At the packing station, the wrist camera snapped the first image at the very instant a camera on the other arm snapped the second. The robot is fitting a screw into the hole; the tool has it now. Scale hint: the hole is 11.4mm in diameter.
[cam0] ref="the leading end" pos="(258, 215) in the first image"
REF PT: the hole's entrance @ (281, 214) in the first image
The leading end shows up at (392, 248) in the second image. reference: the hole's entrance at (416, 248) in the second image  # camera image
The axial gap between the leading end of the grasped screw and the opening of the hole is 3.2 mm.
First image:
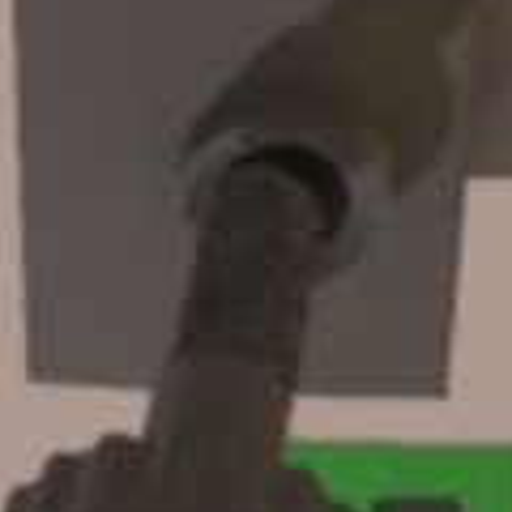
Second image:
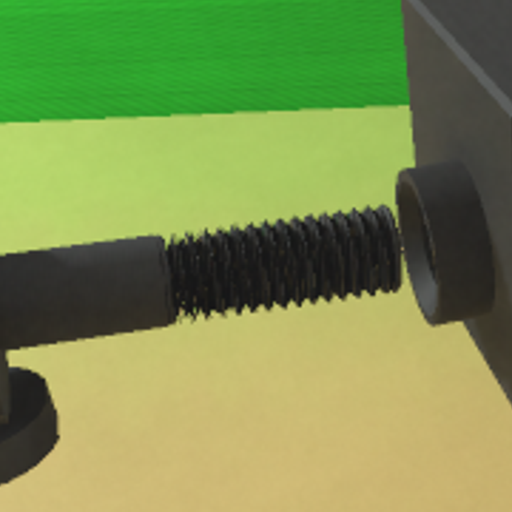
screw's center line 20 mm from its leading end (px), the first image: (228, 368)
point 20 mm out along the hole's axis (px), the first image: (273, 365)
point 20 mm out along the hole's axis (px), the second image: (238, 284)
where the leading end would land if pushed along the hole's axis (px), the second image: (420, 242)
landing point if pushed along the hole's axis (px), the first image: (260, 193)

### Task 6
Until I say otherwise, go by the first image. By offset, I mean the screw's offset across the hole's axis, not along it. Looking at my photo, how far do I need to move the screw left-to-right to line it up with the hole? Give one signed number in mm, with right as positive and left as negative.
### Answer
+1.8 mm

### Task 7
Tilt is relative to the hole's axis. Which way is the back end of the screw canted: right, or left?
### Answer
It's canted left.

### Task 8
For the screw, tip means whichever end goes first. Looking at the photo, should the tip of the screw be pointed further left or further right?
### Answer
It should be pointed further left.

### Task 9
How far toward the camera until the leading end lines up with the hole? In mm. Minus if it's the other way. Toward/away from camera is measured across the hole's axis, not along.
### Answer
-2.0

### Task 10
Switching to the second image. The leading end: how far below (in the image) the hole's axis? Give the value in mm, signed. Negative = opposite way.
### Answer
-0.5
